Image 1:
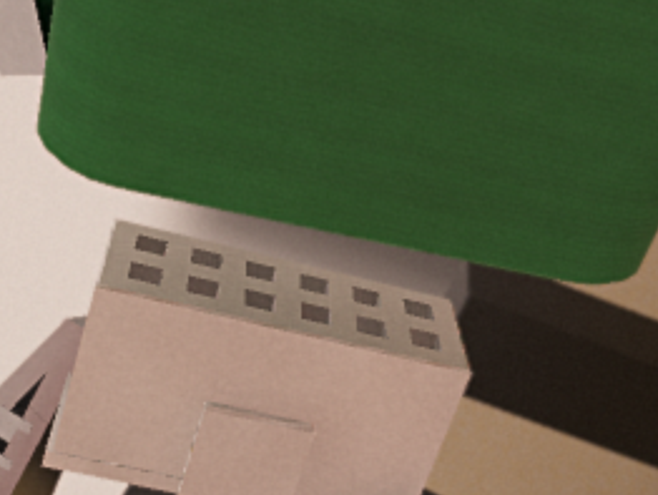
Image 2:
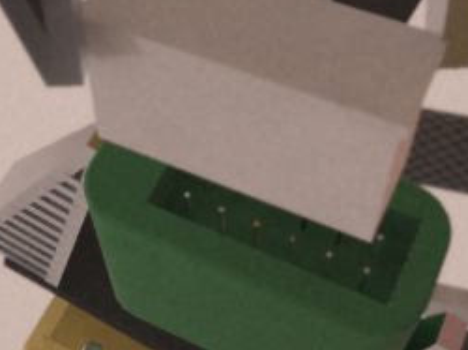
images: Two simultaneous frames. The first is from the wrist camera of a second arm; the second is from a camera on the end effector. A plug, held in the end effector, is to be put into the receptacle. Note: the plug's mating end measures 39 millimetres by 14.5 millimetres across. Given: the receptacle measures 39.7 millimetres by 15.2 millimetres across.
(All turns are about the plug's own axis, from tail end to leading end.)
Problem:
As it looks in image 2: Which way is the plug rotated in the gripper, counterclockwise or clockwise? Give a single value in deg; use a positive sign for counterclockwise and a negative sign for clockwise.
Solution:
-28
